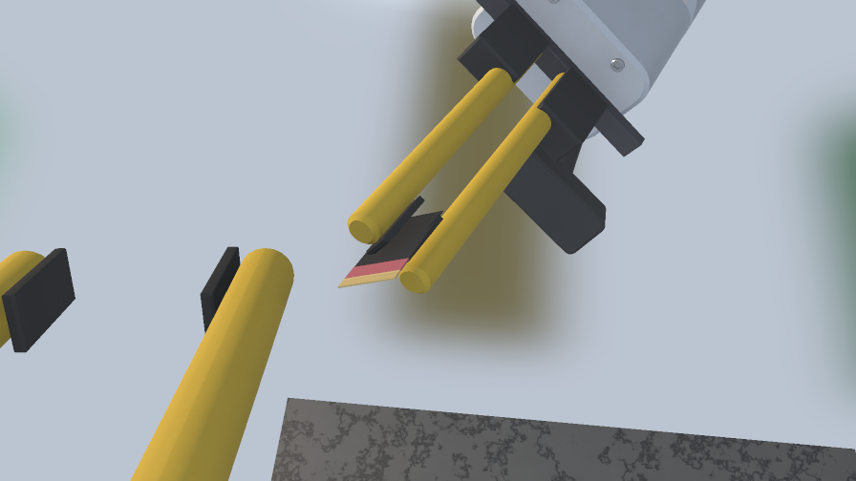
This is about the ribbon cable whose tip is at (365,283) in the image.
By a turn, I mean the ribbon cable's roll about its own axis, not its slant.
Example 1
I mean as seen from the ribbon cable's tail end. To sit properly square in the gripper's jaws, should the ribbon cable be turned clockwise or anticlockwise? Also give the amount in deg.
clockwise, 27.1°
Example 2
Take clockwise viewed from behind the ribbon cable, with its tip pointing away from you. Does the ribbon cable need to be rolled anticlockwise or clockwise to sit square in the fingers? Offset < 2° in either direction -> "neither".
clockwise
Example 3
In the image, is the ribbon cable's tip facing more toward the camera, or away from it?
toward
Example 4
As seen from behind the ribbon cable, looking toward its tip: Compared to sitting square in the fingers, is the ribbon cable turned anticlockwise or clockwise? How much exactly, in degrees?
anticlockwise, 27.1°
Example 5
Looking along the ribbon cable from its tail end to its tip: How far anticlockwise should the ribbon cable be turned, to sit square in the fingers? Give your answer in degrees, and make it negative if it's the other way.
-27.1
